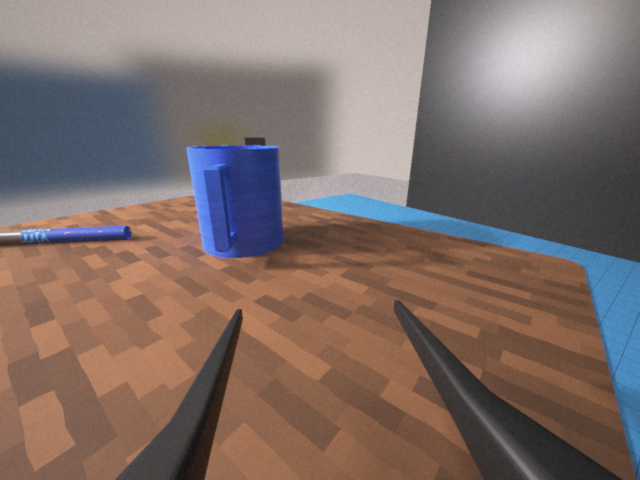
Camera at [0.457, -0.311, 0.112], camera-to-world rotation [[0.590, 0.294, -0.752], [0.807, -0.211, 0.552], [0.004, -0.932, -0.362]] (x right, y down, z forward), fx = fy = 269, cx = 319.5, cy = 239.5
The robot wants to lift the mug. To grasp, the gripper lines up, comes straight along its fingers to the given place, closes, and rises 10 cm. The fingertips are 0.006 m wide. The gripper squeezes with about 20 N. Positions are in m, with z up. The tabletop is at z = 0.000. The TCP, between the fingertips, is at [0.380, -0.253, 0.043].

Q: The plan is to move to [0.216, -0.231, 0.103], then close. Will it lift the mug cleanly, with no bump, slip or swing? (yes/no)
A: no

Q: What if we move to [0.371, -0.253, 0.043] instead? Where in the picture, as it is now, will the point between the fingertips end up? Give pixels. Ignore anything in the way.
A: [308, 299]

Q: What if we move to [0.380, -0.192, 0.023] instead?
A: [405, 300]

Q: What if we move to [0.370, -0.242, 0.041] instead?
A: [327, 295]

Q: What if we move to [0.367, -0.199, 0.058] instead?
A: [386, 240]

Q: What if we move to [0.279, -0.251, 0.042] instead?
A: [238, 240]

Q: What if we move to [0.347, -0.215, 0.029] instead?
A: [338, 281]

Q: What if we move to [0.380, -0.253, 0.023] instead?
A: [320, 347]
